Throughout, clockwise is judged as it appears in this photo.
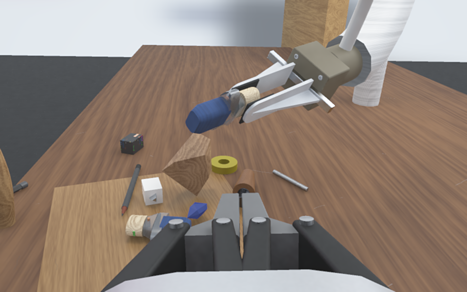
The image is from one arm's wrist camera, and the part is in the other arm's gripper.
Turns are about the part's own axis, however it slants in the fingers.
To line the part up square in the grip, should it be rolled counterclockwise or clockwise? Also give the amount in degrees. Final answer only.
8° counterclockwise
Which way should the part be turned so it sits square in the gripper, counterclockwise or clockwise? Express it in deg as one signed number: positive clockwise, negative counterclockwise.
-8
